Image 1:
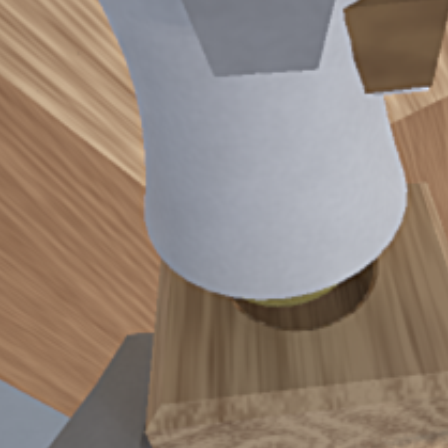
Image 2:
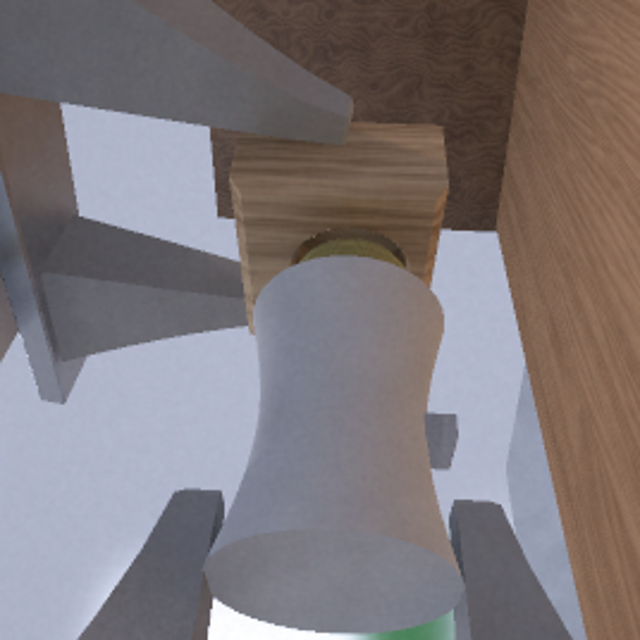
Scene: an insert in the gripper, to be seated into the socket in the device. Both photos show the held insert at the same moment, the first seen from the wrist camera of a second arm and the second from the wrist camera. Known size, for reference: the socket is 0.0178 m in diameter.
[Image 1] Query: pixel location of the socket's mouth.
[299, 261]

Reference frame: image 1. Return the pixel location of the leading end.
[284, 244]

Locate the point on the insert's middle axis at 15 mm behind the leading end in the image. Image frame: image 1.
[270, 151]

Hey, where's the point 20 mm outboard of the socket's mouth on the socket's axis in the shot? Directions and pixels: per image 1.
[295, 135]

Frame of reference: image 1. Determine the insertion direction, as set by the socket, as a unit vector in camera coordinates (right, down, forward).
[-0.02, 0.73, 0.68]

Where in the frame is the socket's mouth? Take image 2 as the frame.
[350, 271]

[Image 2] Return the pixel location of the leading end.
[351, 279]

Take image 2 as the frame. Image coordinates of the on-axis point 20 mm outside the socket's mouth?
[346, 376]

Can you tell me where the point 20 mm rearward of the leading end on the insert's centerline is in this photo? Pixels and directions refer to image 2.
[344, 384]

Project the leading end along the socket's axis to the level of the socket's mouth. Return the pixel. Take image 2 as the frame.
[351, 264]

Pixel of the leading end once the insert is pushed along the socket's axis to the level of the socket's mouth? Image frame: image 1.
[285, 262]

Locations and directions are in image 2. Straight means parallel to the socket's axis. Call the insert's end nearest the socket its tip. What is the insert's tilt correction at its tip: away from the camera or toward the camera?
The tip needs 3° toward the camera.

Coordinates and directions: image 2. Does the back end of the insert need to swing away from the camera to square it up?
Yes

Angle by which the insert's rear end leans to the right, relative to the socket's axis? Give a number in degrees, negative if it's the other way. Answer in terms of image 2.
-1

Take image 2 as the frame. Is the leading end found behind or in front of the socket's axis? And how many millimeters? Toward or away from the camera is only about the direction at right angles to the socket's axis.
1.7 mm in front

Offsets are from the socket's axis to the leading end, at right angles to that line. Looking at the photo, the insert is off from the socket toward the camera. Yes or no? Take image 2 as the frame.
Yes

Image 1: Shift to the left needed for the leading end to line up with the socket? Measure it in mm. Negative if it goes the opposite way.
-1.7

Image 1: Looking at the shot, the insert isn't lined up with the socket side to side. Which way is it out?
Left
